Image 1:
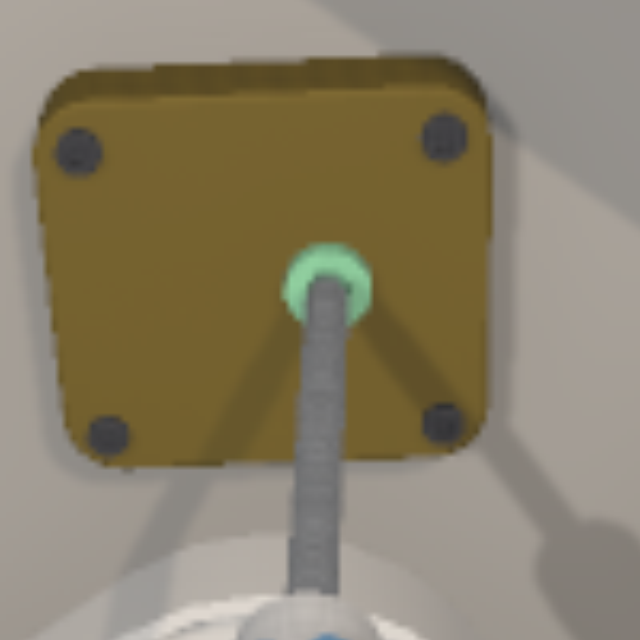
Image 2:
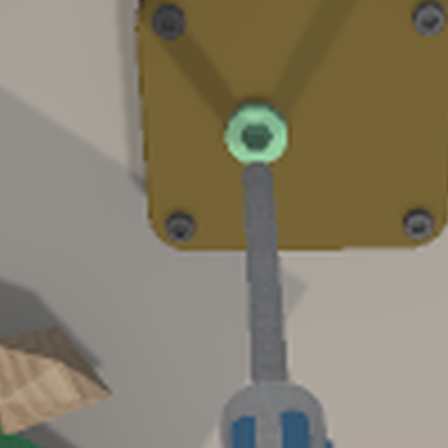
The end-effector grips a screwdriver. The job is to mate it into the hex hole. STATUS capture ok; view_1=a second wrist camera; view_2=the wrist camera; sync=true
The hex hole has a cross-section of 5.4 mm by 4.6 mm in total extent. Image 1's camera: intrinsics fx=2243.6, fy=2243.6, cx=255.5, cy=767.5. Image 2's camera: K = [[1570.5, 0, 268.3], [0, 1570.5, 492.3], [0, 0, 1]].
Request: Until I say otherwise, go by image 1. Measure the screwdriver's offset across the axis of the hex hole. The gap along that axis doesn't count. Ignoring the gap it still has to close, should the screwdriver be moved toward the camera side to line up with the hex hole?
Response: No
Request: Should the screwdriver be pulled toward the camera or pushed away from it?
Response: pushed
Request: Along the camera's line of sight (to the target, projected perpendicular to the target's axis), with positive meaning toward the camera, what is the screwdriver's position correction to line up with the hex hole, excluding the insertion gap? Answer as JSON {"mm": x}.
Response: {"mm": -3.0}
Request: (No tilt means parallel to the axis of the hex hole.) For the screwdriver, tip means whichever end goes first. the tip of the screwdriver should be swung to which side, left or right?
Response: left
